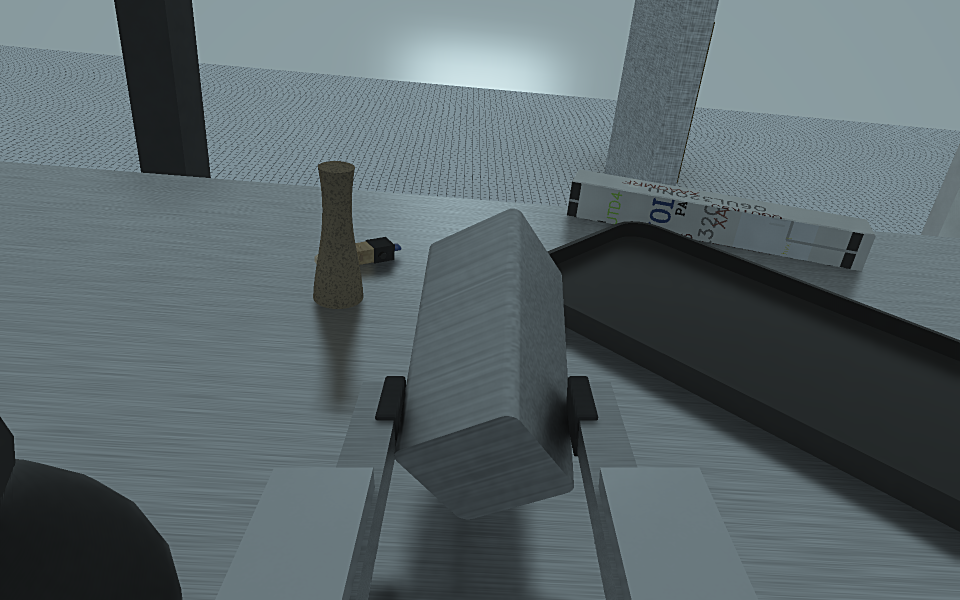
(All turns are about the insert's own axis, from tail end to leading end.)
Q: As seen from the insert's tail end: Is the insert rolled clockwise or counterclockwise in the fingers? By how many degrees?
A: Counterclockwise, 30.1°
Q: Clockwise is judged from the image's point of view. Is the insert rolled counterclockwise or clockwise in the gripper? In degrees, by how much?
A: Counterclockwise, 30.1°
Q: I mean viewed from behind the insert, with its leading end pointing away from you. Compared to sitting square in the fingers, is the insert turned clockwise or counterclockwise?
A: Counterclockwise
